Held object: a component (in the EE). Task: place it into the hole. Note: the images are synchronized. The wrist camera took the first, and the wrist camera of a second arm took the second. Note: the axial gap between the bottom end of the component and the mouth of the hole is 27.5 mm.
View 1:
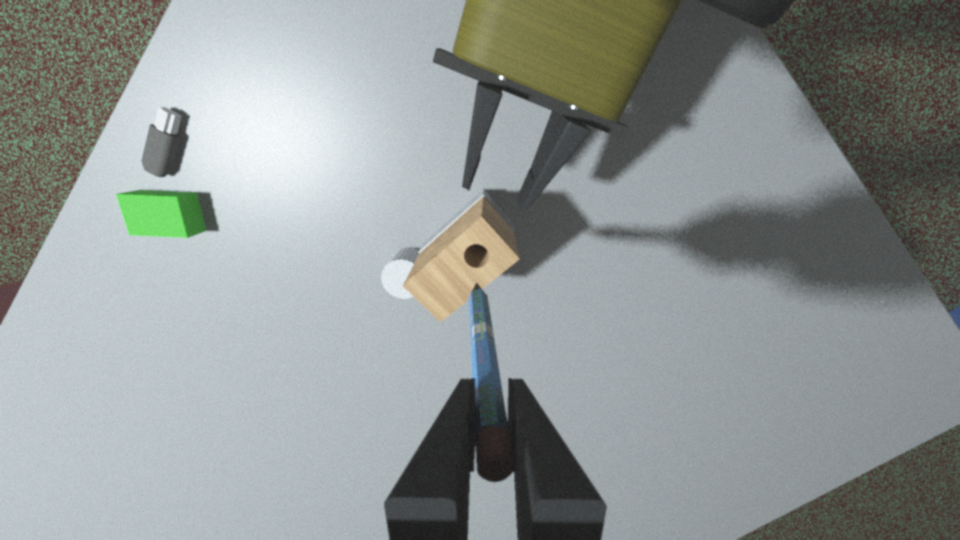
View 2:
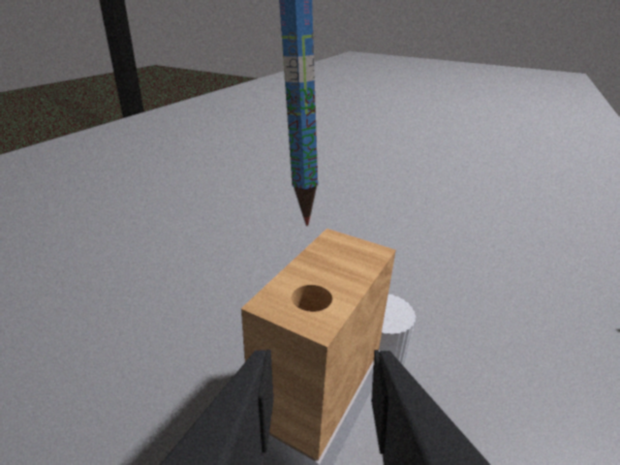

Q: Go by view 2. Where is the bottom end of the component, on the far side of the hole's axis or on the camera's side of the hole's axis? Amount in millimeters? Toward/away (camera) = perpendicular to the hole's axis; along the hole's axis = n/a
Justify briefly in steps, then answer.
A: View 2: leading end at [307, 225], hole at [311, 297]
View 1: leading end at [476, 283], hole at [476, 256]
Let g be the gap along the axis, d the offset away from view 2's camera, and s the offset to the right in view 2
s ≈ -2.8 mm
In view 2 it looks 24.2 mm out along the axis: 0.76 g + 0.65 d + 0.01 s = 24.2
In view 1 it looks 14.4 mm out along the axis: 0.33 g + 0.91 d - 0.25 s = 14.4
Solving: g = 27.5 mm, d = 5.1 mm
Answer: 5.1 mm to the far side
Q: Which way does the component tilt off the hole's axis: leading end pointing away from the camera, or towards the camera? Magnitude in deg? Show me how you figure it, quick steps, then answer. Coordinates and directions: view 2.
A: If it were straight, the component would be seen about 60° from end-on
It's seen about 60° from end-on
Its back end leans 60 - 60 = 0°
Answer: 0 degrees
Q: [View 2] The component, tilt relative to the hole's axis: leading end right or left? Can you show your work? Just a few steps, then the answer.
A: Leading end at [307, 225]
50 mm back along its center line: [299, 70]
If it were straight, that would be at [312, 69]
The difference has a component of 13.5 px left
At about 3.6 px/mm, that's 13.5 / 3.6 = 3.8 mm
Its back end leans asin(3.8 / 50) = 4° that way, so its leading end points right
Answer: right
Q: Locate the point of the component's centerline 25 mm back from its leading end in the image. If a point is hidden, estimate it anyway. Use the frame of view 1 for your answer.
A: [478, 305]
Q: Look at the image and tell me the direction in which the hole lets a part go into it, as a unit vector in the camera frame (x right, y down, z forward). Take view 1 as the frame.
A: [0.02, -0.37, 0.93]
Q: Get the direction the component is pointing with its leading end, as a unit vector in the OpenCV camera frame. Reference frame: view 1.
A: [-0.05, -0.39, 0.92]
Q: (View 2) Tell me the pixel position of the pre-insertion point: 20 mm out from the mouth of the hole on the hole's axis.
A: [314, 252]
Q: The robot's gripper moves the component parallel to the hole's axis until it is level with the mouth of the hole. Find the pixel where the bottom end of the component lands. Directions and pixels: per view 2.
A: [304, 288]
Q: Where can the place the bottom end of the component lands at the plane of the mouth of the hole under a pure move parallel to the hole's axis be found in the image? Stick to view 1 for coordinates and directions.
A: [477, 265]
